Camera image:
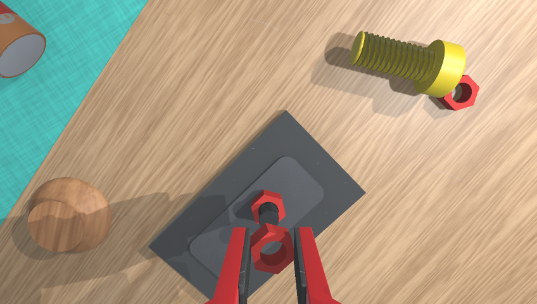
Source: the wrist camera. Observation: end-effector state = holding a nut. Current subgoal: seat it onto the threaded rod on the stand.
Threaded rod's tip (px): (268, 220)
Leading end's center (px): (269, 242)
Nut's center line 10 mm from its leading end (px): (273, 253)
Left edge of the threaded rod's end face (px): (258, 221)
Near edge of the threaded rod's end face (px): (268, 211)
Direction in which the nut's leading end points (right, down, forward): [-0.18, -0.22, 0.96]
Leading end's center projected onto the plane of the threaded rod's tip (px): (268, 218)
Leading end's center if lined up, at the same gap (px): (269, 246)
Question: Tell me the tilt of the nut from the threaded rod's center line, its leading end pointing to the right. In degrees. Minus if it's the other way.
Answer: -9.0
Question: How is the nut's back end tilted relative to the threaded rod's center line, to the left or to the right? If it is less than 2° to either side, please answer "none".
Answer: Right
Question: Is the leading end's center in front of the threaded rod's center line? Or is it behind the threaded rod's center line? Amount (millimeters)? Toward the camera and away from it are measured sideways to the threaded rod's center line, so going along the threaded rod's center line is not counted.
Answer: In front, 2 mm
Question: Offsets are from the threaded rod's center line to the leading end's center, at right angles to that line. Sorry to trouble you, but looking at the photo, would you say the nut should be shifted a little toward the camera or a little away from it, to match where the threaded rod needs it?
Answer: away
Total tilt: 9.0°
